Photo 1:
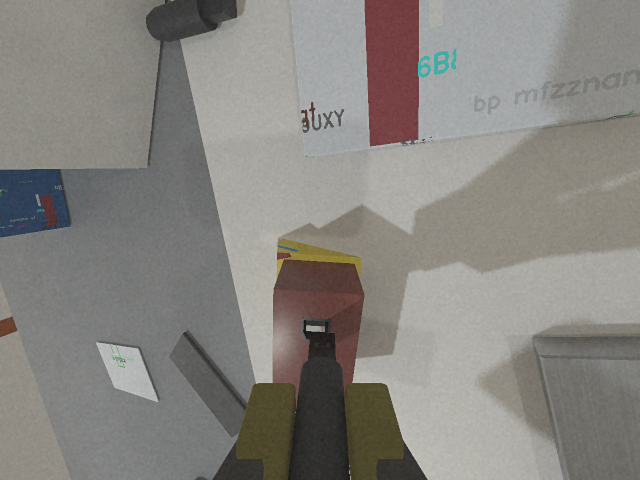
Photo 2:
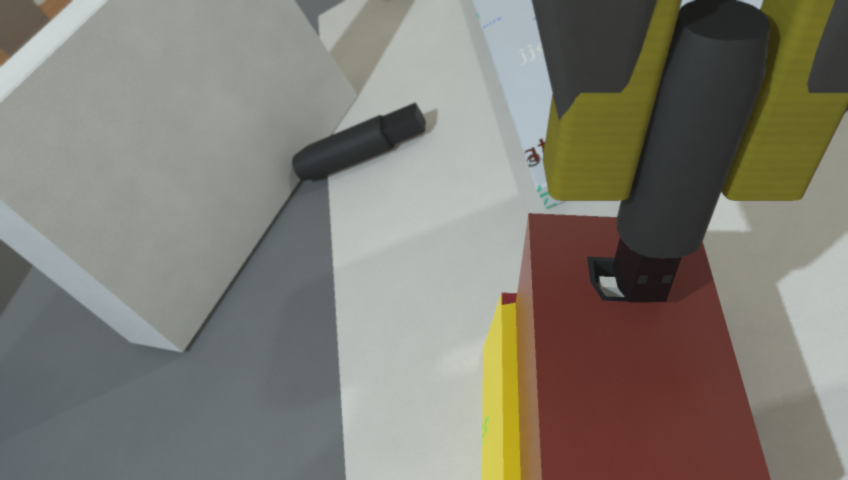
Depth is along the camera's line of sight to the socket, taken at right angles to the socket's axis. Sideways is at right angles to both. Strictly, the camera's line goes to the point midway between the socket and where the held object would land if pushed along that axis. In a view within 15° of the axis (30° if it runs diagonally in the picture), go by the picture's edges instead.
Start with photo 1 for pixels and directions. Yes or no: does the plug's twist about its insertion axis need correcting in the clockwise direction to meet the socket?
Yes
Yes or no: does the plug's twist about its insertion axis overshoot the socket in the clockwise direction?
No
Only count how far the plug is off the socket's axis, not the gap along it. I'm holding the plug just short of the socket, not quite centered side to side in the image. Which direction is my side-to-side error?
Rightward.
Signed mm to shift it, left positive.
2.4 mm
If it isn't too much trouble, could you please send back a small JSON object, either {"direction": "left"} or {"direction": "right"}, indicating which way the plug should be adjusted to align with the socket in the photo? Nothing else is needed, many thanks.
{"direction": "left"}
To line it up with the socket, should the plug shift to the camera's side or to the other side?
the camera's side
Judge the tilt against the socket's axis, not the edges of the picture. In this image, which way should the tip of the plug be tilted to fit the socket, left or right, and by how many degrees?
Left, 2 degrees
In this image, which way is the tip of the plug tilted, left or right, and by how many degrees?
Right, 2 degrees
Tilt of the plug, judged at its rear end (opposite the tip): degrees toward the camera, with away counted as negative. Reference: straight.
-2°
